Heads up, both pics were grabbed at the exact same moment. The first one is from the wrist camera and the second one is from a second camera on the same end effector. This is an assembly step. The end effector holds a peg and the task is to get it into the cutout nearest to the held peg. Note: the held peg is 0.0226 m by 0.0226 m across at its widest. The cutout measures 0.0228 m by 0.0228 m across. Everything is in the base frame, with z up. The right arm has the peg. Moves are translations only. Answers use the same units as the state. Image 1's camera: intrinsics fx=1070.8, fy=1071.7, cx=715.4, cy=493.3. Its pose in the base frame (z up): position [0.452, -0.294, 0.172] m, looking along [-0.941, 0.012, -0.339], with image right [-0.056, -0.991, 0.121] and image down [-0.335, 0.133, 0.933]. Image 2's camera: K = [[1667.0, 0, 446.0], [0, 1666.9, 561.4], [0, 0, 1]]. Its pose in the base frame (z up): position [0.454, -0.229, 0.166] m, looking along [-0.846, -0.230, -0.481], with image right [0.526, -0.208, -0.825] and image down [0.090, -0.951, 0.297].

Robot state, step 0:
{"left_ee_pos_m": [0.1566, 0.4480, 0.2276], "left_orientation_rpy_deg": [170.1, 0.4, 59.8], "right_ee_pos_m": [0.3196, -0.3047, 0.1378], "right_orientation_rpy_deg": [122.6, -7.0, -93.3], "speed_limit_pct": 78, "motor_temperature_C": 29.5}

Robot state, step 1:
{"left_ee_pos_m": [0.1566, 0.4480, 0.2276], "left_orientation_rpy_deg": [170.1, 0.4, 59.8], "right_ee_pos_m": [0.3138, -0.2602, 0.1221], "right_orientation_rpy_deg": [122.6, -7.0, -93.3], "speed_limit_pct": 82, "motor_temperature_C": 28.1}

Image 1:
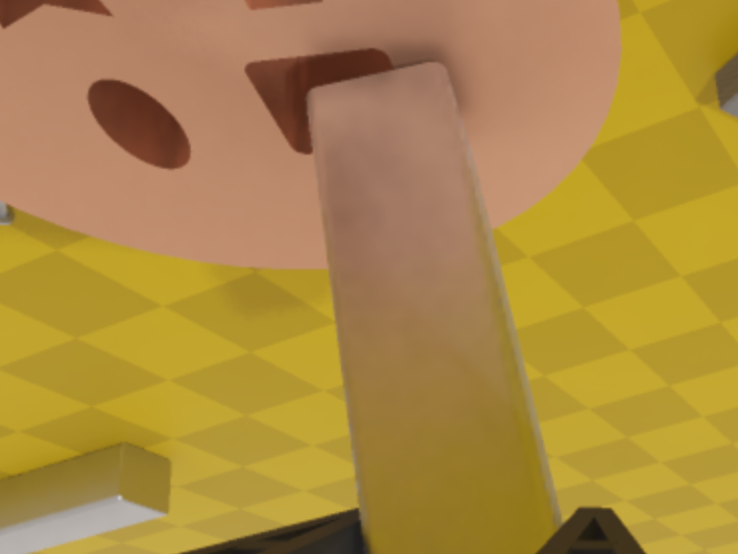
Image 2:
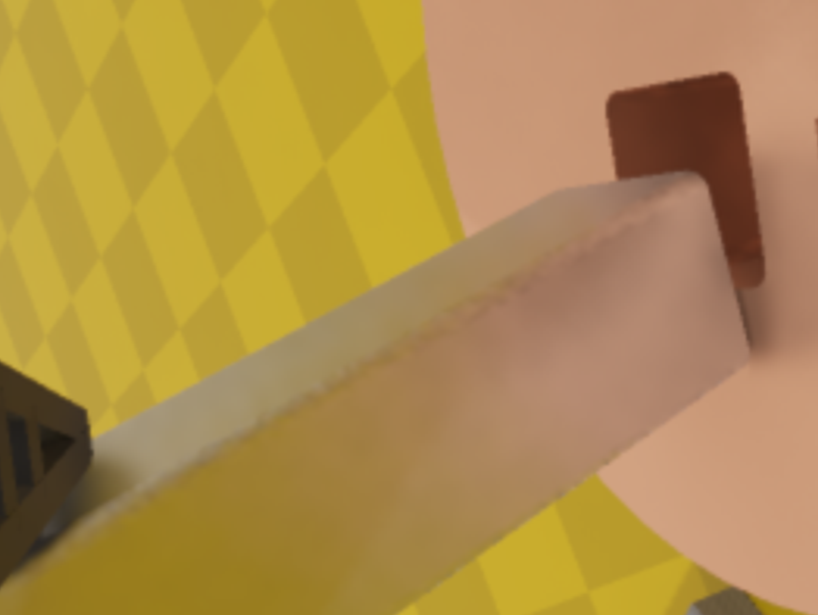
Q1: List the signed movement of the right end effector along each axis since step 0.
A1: [-0.0058, 0.0445, -0.0157]
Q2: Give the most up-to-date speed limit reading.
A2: 82%
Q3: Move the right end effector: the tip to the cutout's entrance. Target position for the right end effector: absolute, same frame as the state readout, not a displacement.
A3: [0.3160, -0.2515, 0.1172]
